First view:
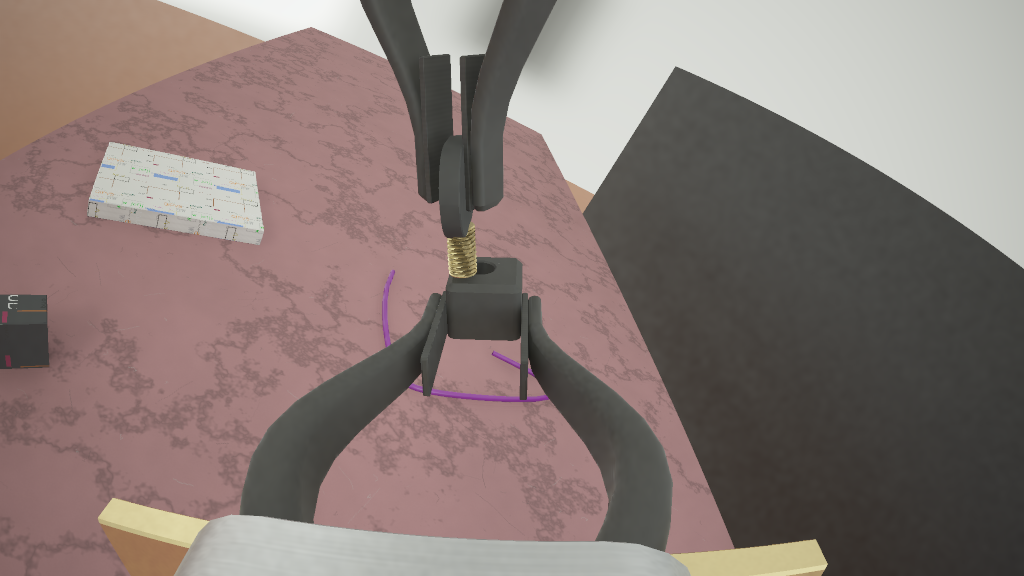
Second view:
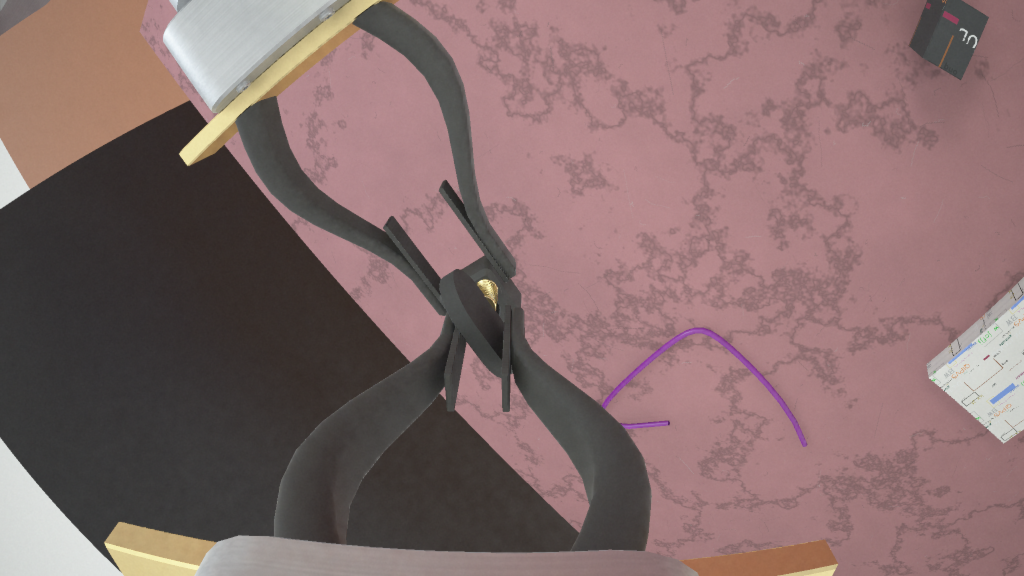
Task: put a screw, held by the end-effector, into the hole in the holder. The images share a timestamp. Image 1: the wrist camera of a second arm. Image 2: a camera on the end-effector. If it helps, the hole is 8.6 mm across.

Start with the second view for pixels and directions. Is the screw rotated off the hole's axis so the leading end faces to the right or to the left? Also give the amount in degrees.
1.6 degrees left
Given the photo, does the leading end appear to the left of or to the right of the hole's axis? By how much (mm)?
2 mm left
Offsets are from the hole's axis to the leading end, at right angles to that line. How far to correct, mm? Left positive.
-2 mm
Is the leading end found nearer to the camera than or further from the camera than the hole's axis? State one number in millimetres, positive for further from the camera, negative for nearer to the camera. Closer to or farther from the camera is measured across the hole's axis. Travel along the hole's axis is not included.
-7
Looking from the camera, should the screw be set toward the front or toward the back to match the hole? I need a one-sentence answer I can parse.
It should be set toward the back.
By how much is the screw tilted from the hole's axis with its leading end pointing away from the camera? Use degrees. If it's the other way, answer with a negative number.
0.6
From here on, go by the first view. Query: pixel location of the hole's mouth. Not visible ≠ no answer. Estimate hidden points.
(479, 267)
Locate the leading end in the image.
(463, 272)
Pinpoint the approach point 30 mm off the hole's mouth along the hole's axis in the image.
(479, 165)
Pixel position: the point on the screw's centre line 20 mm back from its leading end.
(459, 203)
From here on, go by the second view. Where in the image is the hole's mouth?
(486, 310)
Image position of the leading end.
(485, 290)
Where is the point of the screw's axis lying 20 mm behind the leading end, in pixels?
(482, 316)
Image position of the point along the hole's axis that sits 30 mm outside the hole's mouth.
(477, 354)
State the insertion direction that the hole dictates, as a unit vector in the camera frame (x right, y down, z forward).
[0.04, -0.38, 0.92]
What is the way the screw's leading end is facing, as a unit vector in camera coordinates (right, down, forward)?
[0.01, -0.37, 0.93]
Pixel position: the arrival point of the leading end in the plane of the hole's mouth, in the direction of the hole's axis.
(486, 288)
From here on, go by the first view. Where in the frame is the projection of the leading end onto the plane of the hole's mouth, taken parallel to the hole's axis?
(463, 276)
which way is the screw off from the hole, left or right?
left
